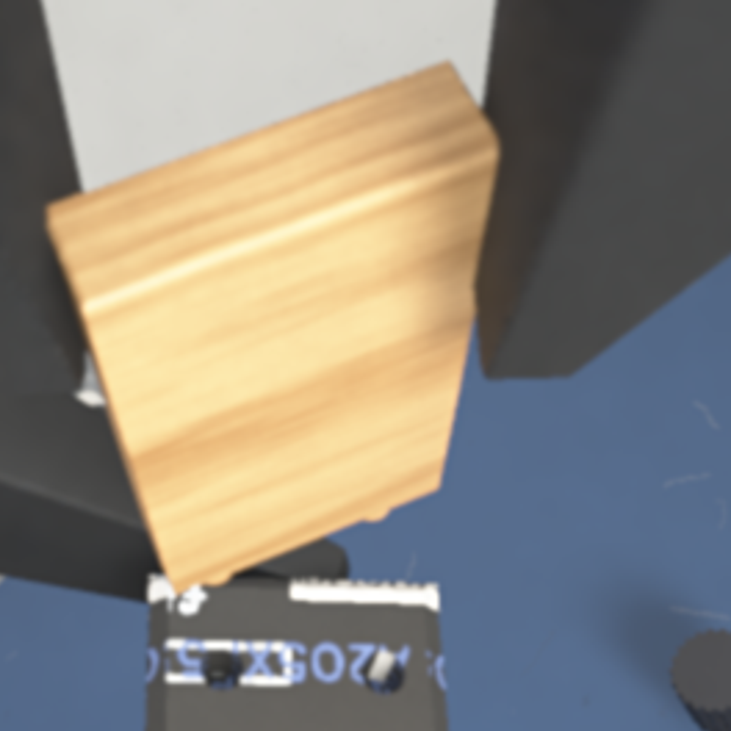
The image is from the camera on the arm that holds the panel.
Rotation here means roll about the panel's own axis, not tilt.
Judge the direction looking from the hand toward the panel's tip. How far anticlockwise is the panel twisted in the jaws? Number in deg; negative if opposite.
+22

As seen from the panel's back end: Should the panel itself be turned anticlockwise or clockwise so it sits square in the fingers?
clockwise

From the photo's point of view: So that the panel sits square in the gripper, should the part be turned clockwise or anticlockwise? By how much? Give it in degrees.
clockwise, 22°
